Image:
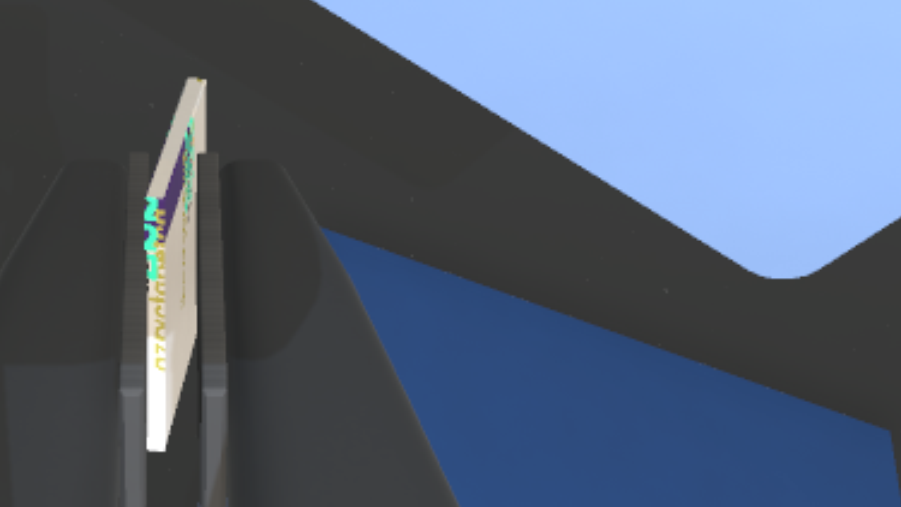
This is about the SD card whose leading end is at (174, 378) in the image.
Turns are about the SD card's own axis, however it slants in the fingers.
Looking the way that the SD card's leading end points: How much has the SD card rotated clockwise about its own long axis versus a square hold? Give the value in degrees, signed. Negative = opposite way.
11
